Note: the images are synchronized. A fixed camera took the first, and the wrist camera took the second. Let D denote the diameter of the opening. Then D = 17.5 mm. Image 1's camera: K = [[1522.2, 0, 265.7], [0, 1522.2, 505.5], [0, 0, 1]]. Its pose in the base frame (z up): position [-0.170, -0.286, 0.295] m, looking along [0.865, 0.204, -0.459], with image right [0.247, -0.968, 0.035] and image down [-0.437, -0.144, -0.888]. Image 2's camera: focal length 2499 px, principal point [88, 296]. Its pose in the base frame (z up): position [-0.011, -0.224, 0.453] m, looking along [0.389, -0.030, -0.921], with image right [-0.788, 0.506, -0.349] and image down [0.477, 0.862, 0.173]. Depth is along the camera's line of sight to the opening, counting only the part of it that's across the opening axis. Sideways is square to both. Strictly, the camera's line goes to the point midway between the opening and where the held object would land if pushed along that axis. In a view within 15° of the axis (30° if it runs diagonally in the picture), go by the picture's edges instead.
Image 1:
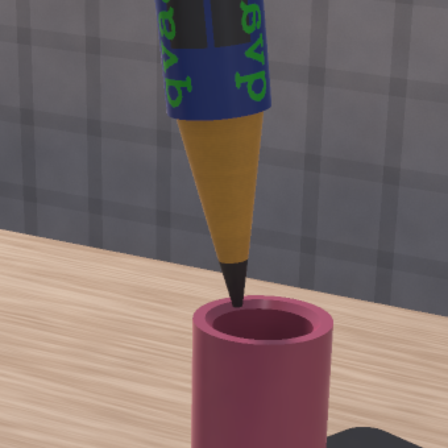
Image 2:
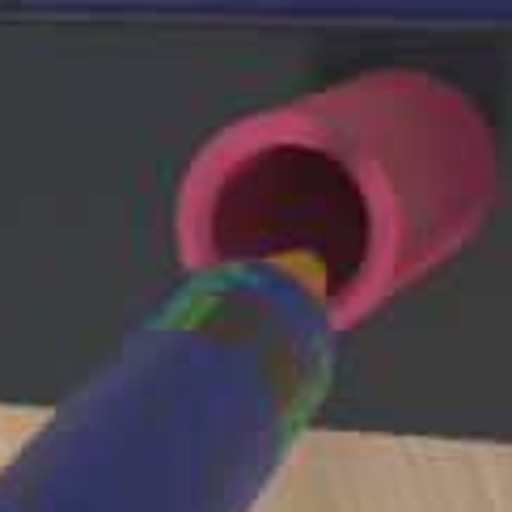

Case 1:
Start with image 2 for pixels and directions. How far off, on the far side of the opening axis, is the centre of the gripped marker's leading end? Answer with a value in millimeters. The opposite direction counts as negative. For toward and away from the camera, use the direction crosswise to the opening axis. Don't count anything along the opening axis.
-2.4
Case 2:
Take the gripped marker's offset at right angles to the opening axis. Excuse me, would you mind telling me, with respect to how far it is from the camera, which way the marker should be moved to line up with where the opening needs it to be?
Farther from the camera
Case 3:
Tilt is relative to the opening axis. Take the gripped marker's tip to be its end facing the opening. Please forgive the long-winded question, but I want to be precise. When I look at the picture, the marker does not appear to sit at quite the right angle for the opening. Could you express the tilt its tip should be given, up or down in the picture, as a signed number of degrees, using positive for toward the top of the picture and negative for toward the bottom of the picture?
-7°
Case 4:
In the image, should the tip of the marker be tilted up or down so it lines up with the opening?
down
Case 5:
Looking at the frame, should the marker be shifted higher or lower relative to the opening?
Higher
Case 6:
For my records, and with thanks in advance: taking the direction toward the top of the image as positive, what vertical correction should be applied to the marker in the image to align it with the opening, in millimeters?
+4.0 mm
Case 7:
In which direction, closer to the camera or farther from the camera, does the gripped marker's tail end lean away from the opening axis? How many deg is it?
0°
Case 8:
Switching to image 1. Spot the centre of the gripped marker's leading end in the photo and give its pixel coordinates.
[237, 306]
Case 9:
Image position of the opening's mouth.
[263, 319]
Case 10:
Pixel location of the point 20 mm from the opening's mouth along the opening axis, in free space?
[267, 205]
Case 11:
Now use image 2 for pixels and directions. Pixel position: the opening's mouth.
[286, 227]
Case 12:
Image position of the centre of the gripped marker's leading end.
[317, 253]
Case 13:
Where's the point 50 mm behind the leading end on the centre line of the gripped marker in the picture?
[199, 404]
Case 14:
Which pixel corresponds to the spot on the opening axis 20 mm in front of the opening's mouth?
[229, 258]
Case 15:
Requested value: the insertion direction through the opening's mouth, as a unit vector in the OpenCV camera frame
[0.35, -0.17, 0.92]
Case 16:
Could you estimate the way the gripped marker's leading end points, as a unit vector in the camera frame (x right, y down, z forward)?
[0.28, -0.27, 0.92]
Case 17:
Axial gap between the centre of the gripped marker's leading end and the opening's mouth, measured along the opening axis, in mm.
2.7 mm
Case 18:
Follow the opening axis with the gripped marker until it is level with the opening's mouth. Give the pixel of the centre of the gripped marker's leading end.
[323, 249]
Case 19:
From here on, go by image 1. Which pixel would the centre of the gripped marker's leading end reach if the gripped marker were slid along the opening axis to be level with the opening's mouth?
[237, 320]
